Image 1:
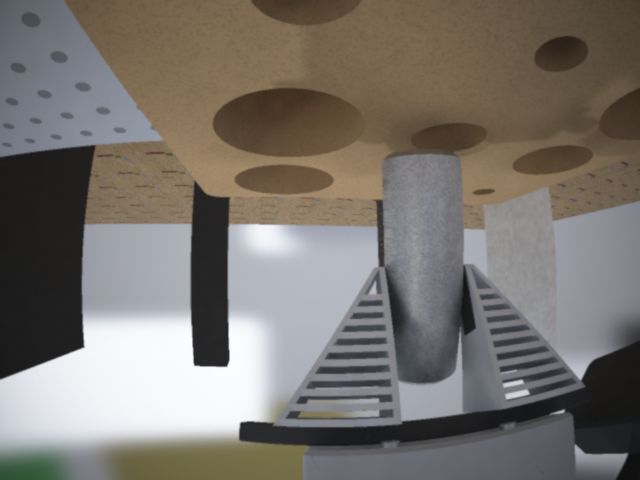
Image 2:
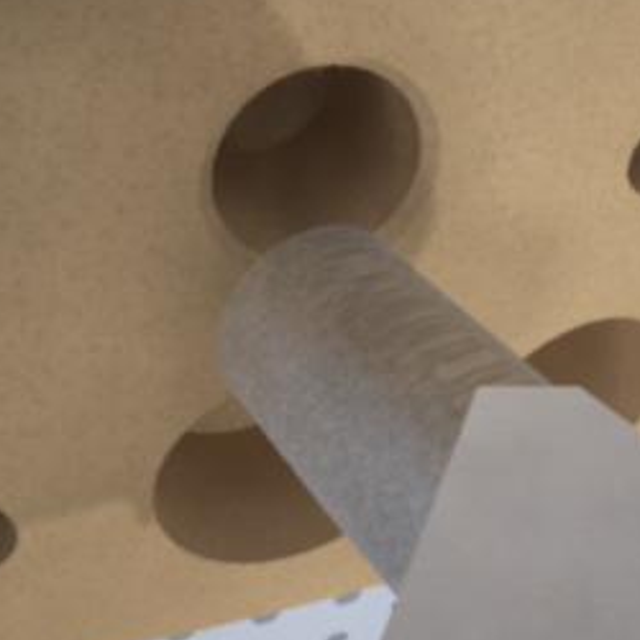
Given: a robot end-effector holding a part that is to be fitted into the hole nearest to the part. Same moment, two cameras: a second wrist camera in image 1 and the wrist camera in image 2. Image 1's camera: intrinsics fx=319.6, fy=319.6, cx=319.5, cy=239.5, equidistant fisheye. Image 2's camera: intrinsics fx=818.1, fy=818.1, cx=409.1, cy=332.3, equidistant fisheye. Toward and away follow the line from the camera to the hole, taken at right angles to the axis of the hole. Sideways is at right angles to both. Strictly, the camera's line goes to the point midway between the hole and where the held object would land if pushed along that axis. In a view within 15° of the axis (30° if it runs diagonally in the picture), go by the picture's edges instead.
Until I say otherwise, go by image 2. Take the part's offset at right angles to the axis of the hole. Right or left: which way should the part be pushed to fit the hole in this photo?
It should be pushed to the right.
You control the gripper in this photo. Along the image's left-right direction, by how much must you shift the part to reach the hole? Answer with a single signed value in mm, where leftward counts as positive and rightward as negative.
-11.7 mm
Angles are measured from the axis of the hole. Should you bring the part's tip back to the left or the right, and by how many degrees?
The right, 11°
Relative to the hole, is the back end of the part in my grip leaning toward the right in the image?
Yes
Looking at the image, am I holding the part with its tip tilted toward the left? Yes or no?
Yes
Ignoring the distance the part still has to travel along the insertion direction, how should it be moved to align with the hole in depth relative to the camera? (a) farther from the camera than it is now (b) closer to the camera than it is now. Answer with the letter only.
b
